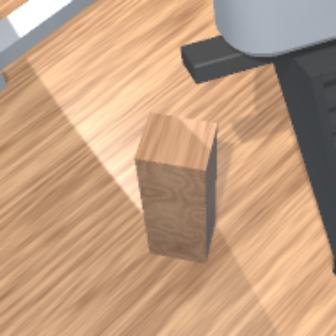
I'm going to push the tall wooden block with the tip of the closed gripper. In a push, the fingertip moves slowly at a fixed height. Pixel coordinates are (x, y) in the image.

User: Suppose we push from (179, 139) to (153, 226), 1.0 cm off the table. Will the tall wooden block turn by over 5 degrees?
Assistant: Yes
